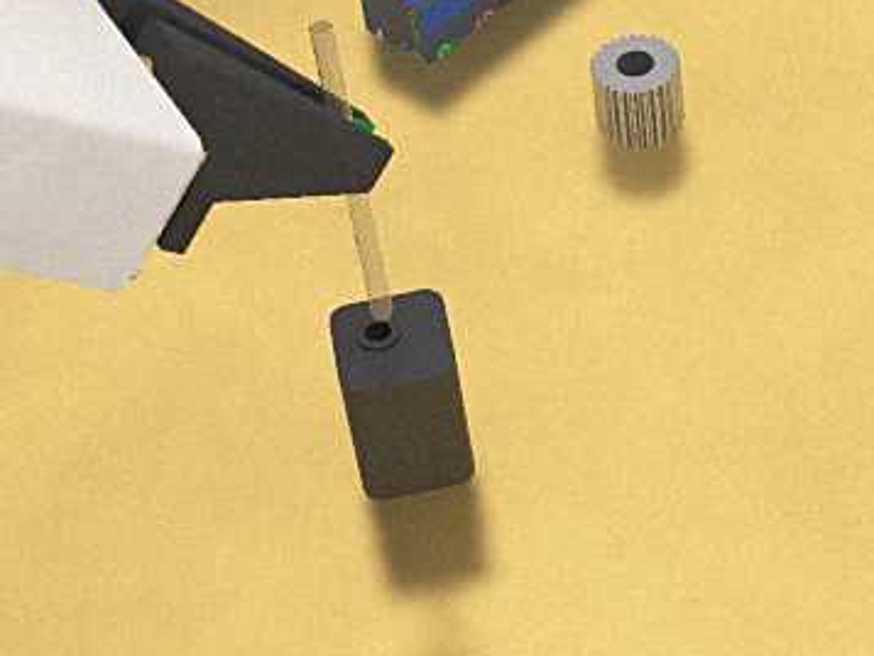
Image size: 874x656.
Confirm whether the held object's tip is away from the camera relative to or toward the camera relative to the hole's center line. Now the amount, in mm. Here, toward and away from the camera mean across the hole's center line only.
Toward, 4.9 mm

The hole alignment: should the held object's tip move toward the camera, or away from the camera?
Away

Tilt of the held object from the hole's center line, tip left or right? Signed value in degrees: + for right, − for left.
1

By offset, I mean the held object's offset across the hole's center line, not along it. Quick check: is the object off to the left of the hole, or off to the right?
It's off to the right.

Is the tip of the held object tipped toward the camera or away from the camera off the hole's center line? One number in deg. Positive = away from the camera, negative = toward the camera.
-2

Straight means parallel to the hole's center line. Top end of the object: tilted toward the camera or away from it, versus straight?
Away
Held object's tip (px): [382, 312]
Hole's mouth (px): [377, 331]
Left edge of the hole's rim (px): [364, 334]
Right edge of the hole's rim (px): [391, 328]
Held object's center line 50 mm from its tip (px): [346, 145]
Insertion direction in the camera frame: [0.05, 0.72, 0.69]
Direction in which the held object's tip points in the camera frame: [0.07, 0.74, 0.67]
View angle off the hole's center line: 43°
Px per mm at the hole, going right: 4.5
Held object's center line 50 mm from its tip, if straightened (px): [350, 151]
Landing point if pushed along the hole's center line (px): [389, 345]
